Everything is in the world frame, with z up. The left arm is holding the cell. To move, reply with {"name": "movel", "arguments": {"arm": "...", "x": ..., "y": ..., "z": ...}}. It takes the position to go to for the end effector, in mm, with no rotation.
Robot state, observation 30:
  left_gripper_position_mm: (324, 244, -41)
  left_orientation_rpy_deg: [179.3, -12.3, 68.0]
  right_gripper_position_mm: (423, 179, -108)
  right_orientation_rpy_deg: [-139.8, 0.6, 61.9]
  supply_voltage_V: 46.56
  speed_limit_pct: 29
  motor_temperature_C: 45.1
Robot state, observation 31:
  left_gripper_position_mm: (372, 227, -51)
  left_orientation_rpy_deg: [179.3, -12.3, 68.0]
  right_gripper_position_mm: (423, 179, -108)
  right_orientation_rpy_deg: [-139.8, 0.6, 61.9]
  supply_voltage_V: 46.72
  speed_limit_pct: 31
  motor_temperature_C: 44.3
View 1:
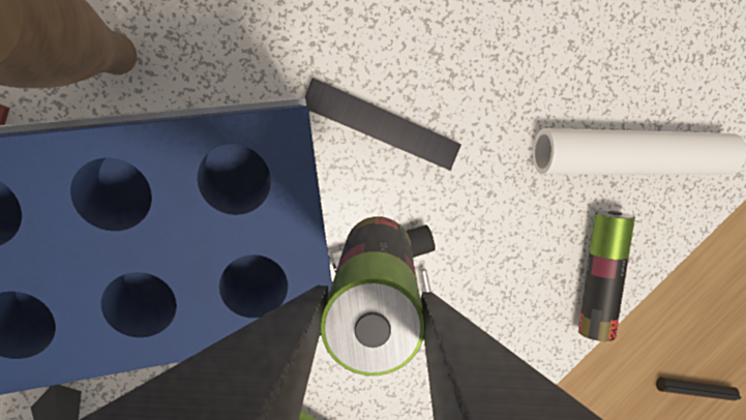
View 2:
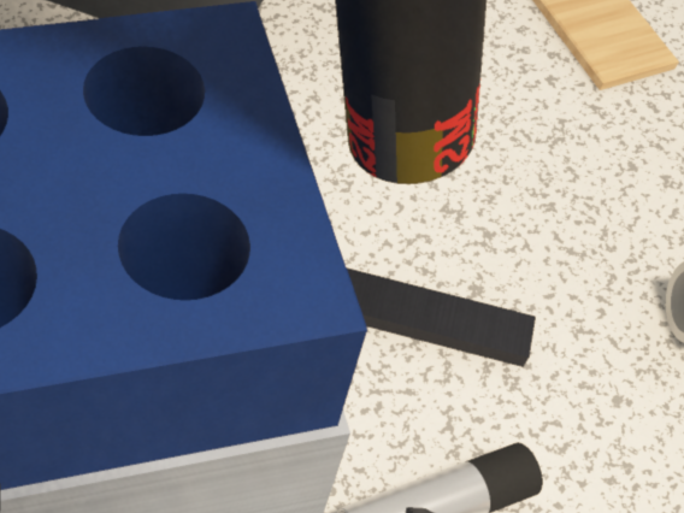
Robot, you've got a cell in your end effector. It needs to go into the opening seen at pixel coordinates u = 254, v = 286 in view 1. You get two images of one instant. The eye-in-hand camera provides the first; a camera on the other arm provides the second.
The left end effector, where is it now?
(372, 227, -51)
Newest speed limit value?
31%
